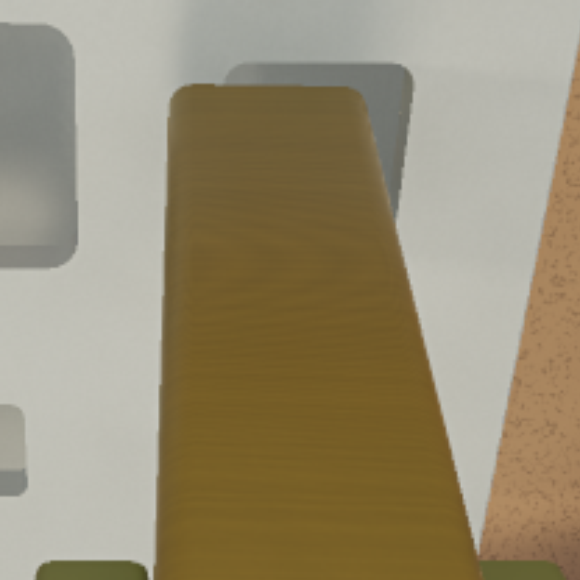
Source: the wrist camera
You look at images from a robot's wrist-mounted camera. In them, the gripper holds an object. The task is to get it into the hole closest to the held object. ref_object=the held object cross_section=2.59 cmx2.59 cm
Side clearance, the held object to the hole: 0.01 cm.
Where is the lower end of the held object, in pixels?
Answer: (262,176)
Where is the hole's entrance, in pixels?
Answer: (312,153)
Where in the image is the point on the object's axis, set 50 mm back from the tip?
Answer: (281,390)
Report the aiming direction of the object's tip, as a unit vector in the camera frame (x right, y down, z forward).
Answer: [0.04, -0.62, 0.79]
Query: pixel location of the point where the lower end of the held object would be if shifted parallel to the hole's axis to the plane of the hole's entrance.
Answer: (257,151)
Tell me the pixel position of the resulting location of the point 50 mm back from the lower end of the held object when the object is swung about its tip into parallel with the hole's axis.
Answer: (298,367)
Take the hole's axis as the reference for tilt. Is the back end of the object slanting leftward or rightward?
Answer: It slants leftward.
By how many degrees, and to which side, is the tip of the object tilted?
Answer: 3° to the right
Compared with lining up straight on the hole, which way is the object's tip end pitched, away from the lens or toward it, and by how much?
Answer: Toward the lens, 3°
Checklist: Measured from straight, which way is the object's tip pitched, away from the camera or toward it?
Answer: The tip is pitched 3° toward the camera.
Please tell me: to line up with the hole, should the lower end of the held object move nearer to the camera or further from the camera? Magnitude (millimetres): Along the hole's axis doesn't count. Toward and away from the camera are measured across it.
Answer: further, 2.5 mm
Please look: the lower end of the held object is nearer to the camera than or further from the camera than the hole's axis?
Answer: nearer
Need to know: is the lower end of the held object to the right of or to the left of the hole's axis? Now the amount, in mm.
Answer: left, 7.4 mm
